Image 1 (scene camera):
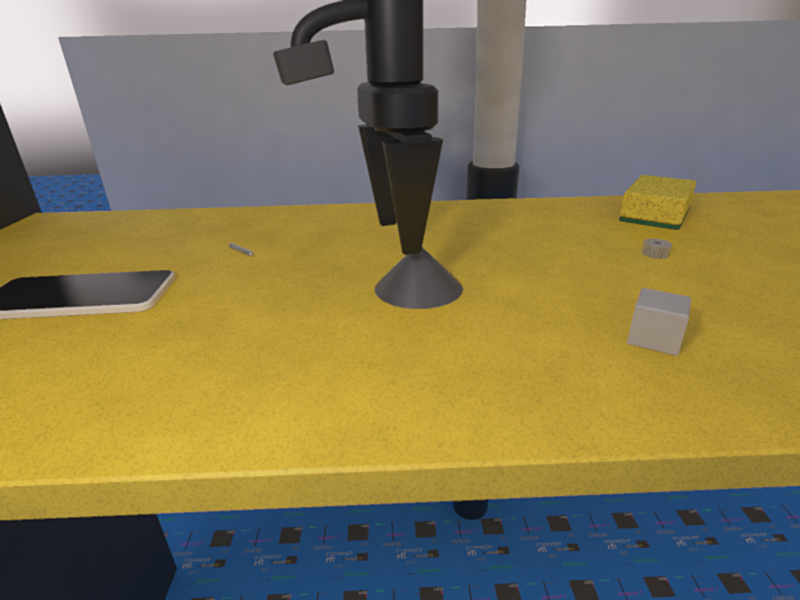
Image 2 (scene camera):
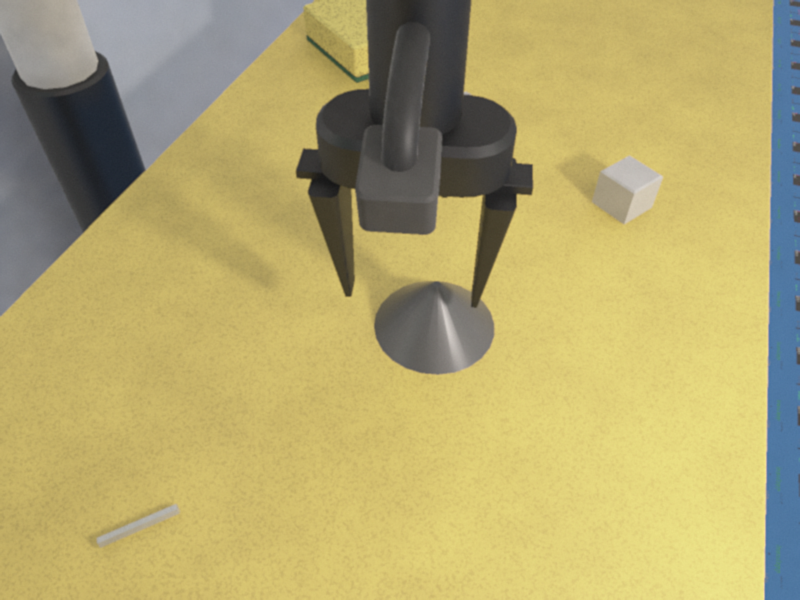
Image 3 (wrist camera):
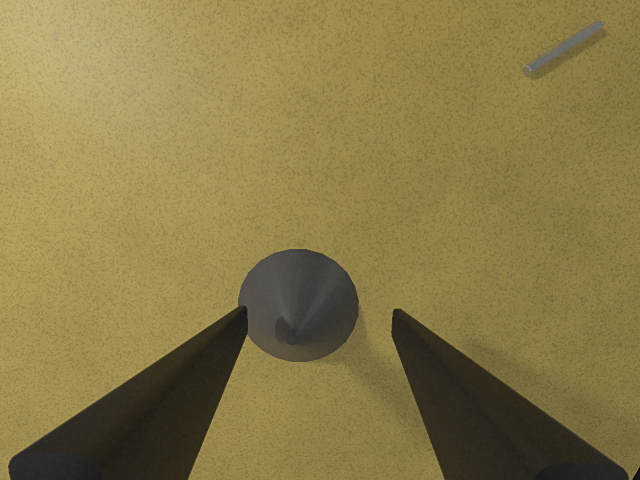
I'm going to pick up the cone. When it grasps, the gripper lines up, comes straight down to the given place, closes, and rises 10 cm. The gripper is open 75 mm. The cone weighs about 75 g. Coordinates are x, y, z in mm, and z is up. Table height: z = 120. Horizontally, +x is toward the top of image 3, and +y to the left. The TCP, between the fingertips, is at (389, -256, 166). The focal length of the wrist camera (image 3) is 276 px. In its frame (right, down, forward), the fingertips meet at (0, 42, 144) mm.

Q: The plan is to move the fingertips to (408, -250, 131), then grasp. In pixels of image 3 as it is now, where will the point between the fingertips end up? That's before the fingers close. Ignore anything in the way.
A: (309, 265)

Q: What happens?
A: A finger catches its edge, and pushes it aside.

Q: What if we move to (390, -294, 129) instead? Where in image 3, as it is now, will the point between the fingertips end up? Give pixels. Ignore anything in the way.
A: (378, 292)

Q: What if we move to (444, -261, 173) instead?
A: (328, 215)

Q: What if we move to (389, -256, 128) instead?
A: (320, 293)

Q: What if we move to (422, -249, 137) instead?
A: (307, 247)

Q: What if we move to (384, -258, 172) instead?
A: (323, 334)

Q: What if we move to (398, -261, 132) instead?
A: (327, 281)
